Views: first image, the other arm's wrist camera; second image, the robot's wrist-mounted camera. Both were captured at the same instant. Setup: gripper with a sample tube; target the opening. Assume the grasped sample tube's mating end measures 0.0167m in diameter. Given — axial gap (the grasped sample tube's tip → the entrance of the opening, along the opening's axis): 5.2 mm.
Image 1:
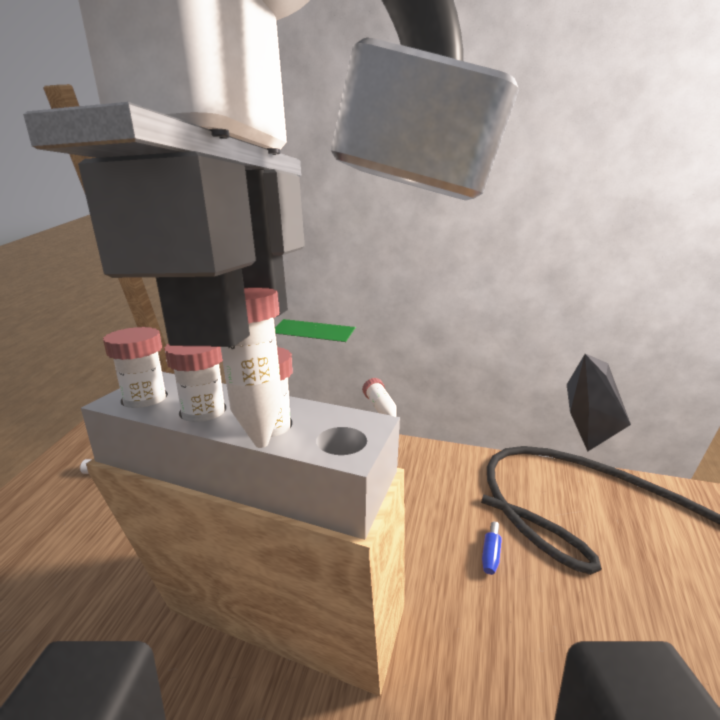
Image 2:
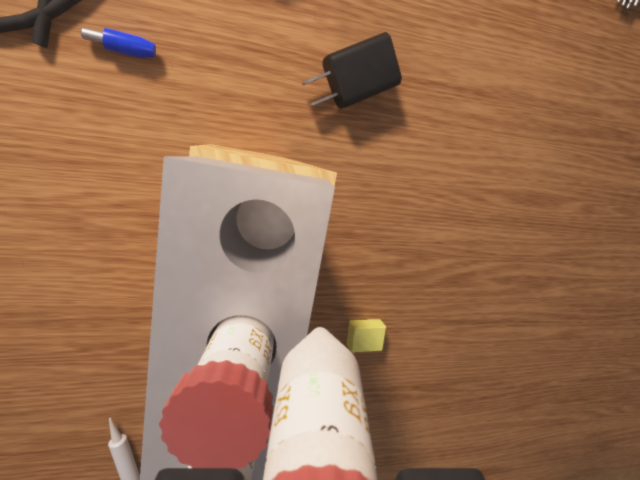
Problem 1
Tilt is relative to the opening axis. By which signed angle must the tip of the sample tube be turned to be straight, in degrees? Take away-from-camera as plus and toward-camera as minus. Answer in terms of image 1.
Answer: +4°
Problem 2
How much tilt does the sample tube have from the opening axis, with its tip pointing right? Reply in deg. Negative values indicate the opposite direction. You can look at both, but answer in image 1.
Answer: +2
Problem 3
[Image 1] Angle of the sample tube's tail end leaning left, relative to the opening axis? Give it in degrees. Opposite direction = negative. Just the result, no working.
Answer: +2
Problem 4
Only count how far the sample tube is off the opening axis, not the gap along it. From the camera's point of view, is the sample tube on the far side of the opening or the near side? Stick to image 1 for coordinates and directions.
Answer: The near side
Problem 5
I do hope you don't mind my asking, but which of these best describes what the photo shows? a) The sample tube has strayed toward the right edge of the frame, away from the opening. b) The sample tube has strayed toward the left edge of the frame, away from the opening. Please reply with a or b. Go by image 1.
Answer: b
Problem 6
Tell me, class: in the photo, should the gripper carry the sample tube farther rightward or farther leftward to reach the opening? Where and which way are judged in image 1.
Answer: It should carry it farther rightward.
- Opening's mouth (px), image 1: [341, 440]
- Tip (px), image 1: [261, 444]
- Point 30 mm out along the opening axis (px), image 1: [341, 365]
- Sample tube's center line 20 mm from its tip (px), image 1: [254, 390]
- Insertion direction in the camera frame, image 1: [-0.01, 0.92, 0.38]
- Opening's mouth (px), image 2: [257, 237]
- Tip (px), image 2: [320, 334]
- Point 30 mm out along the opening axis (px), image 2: [234, 278]
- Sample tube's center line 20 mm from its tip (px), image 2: [320, 390]
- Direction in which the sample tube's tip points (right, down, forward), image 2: [0.00, -0.29, 0.96]
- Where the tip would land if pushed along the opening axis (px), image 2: [319, 324]
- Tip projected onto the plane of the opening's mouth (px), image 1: [262, 457]
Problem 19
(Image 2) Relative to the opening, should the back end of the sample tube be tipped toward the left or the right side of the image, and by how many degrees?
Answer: Toward the right side, 2 degrees
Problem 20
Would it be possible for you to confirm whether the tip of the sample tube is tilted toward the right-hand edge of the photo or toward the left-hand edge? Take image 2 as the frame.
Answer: It is tilted toward the right-hand edge.
